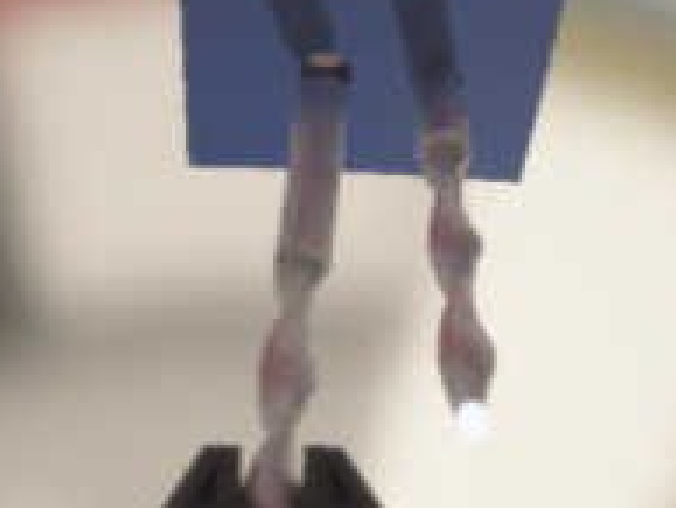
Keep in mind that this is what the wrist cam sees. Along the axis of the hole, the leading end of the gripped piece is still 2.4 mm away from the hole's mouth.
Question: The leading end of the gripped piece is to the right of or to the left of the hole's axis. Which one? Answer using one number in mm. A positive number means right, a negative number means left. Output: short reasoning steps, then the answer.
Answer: Leading end at [323, 91], hole at [325, 74]
Gap along the axis ≈ 2.4 mm
Pushed straight in, it lands at [323, 79]
Its miss has a component of 2.4 px left
Scale that way ≈ 8.46 px/mm
Offset = 2.4 / 8.46 = 0.3 mm
Final answer: -0.3
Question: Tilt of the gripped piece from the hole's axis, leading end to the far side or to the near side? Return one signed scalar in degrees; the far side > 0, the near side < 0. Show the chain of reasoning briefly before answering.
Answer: Leading end at [323, 91]
50 mm back along its center line: [281, 434]
If it were straight, that would be at [323, 441]
The difference has a component of 5.3 px to the near side
At about 6.48 px/mm, that's 5.3 / 6.48 = 0.8 mm
Its tail end leans asin(0.8 / 50) = 1° that way, so its leading end points to the far side
Final answer: 1
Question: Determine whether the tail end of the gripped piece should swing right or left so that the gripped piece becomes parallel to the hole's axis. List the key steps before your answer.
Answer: Leading end at [323, 91]
50 mm back along its center line: [281, 434]
If it were straight, that would be at [323, 441]
The difference has a component of 41.9 px left
At about 11.38 px/mm, that's 41.9 / 11.38 = 3.7 mm
Its tail end leans asin(3.7 / 50) = 4° that way, so its leading end points right
Final answer: Right
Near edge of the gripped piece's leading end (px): [323, 75]
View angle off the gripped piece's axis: 37°
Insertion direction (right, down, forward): [0.04, -0.86, 0.51]
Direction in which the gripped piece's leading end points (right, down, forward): [0.12, -0.85, 0.52]
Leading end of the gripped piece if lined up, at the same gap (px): [326, 86]
